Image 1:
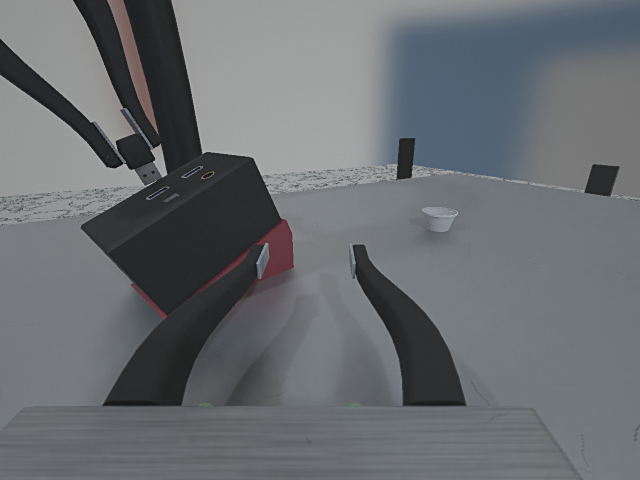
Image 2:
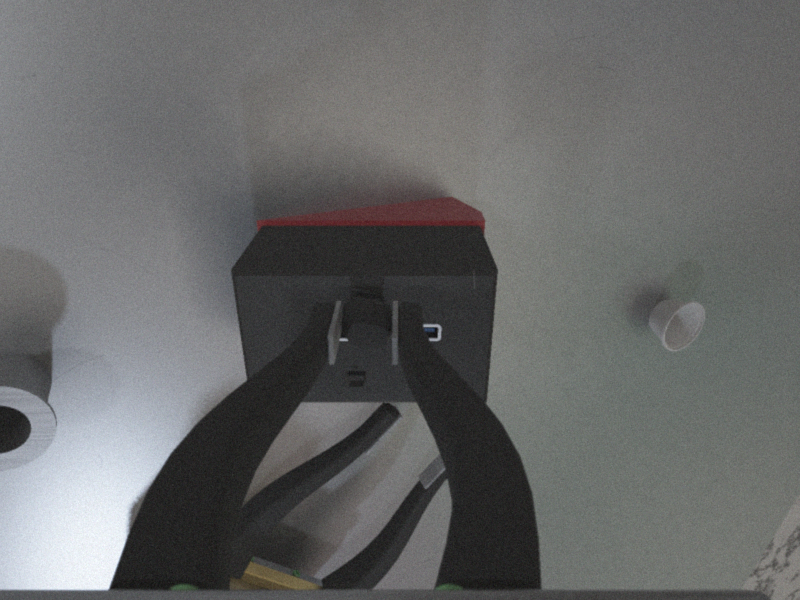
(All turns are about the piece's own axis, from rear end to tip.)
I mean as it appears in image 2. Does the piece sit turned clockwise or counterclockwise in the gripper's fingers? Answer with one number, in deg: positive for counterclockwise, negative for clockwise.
-12
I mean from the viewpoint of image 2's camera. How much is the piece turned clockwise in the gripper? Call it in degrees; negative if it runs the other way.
12
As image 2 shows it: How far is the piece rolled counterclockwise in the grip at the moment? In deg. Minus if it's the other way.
-12
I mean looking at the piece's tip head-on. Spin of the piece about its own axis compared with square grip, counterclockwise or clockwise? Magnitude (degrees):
12° counterclockwise
